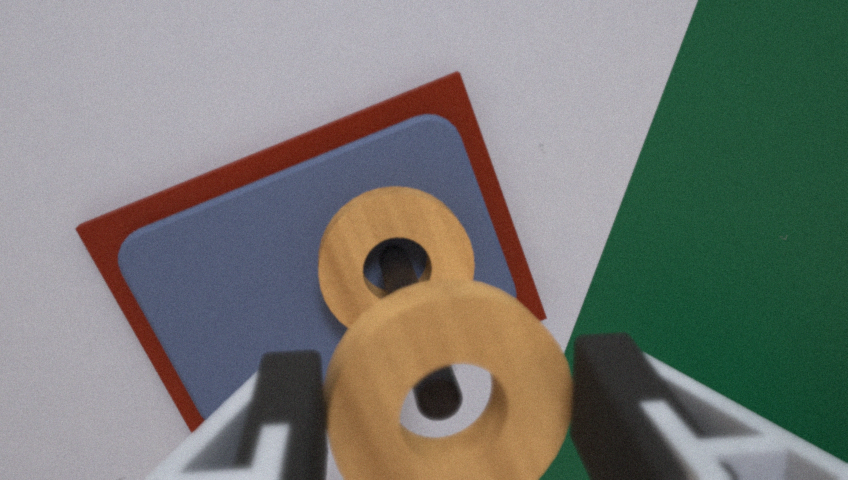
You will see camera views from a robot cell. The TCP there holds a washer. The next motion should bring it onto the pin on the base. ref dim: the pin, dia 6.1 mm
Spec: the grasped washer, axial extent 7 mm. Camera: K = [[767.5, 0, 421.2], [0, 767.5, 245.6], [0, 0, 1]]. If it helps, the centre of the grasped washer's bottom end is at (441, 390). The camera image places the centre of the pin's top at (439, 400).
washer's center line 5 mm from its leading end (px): (451, 408)
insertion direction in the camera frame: [-0.14, -0.30, 0.94]
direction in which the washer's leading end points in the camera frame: [-0.22, -0.27, 0.94]
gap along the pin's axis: 1.4 mm
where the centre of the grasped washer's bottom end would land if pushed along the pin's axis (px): (439, 385)
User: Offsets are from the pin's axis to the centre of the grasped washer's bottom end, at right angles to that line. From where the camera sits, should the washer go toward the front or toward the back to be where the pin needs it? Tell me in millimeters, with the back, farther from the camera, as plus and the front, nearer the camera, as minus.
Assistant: +2.1 mm
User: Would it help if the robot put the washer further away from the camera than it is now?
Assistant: Yes
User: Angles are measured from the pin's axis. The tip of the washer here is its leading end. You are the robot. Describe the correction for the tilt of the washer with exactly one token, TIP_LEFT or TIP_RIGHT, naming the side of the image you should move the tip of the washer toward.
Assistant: TIP_RIGHT
